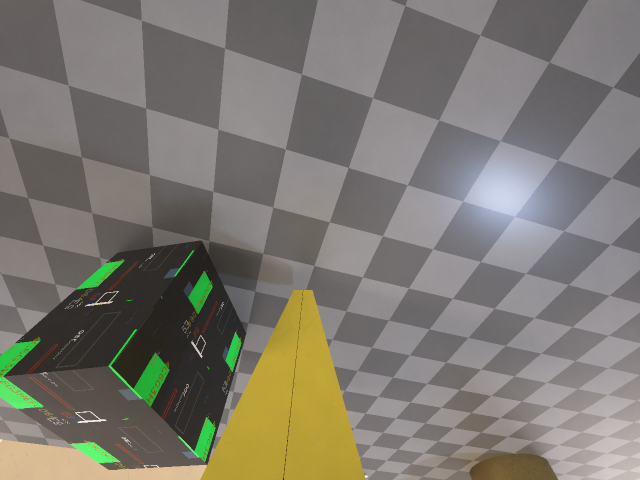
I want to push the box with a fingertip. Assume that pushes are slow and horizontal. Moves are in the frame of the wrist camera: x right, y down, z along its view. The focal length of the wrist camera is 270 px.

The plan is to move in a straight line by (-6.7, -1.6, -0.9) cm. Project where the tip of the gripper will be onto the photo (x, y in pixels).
(178, 271)

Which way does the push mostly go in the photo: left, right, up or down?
left

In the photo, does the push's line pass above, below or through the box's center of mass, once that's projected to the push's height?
Above it

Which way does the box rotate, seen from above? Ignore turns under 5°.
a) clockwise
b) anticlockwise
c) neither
b
